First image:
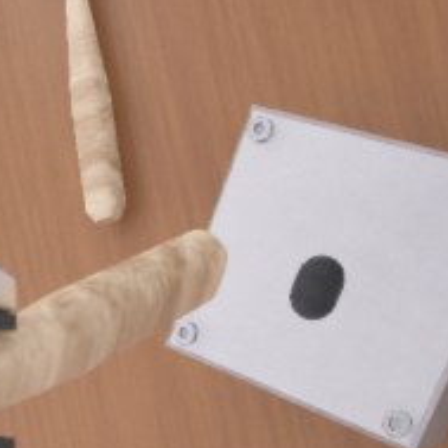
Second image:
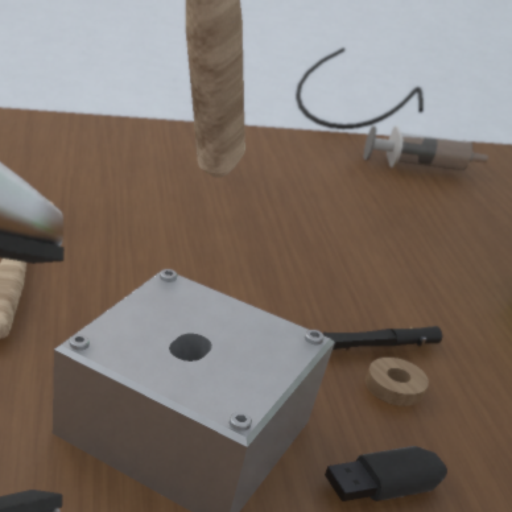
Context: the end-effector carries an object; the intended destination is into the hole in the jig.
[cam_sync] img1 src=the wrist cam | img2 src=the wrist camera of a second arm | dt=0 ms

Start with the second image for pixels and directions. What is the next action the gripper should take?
Tilt the object's rear end 10° to the right and 21° away from the viewer, pivoting on its leading end. Turn it 10° anticlockwise, as seen from its rear end. Then push it straight in.
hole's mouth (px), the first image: (316, 287)
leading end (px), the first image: (211, 261)
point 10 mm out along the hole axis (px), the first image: (302, 284)
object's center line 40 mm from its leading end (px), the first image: (57, 339)
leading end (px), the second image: (222, 167)
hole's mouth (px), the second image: (190, 346)
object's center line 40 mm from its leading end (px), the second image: (213, 22)
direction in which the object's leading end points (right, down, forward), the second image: [0.16, 0.51, 0.85]
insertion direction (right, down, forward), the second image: [-0.08, 0.76, 0.65]
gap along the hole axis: 59 mm
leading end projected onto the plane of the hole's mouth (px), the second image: (190, 347)
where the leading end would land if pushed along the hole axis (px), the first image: (316, 288)

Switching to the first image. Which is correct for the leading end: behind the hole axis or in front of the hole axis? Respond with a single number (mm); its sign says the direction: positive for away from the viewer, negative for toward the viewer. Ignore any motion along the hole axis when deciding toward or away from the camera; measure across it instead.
0
